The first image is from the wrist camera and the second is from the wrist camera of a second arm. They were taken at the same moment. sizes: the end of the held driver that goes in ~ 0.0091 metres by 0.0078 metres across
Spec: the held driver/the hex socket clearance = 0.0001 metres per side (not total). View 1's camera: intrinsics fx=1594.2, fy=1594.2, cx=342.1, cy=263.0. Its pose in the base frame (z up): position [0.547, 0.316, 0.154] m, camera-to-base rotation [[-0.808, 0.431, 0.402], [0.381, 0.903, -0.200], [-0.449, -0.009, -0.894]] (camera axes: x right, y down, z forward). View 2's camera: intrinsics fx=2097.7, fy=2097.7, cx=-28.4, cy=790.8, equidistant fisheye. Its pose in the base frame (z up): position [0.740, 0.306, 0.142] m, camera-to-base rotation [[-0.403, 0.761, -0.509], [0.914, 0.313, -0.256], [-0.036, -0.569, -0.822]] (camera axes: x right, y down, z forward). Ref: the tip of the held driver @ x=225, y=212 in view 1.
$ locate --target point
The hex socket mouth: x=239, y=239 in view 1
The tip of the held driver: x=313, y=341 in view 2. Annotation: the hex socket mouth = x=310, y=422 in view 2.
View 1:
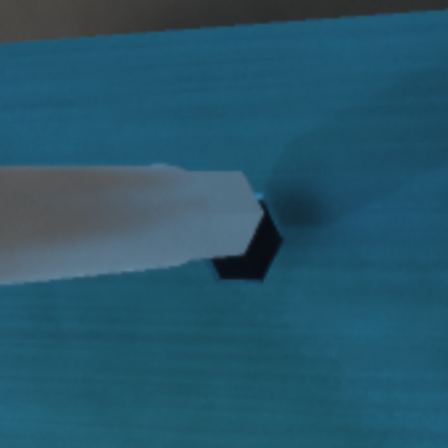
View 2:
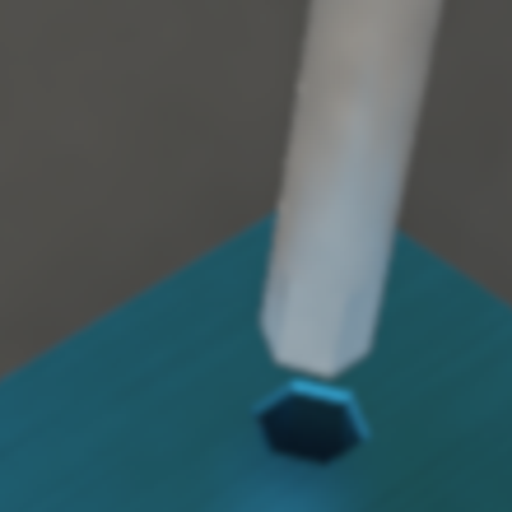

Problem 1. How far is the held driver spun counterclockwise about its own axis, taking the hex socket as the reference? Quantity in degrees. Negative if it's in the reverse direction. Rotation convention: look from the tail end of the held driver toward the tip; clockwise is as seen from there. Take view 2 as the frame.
0

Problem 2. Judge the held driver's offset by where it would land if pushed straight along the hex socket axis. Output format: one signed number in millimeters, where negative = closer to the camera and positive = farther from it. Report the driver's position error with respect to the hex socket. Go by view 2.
3.2

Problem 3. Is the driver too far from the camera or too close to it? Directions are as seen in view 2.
Too far from the camera, by 3.2 mm.

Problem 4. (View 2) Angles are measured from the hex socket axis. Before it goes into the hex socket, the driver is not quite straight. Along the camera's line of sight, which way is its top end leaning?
Toward the camera

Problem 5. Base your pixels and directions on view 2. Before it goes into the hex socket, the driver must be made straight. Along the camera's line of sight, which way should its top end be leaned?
Away from the camera

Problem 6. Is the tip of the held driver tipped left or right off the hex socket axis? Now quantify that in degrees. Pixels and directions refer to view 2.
3° left

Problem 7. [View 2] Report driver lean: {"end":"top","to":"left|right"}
{"end":"top","to":"right"}
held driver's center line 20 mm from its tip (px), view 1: x=102, y=219
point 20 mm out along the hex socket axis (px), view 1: x=123, y=234
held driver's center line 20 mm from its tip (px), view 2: x=348, y=159
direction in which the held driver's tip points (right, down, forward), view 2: [-0.01, 0.53, 0.85]
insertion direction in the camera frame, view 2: [0.04, 0.57, 0.82]
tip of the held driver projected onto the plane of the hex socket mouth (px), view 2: x=307, y=396
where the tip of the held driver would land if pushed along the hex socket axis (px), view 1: x=258, y=215
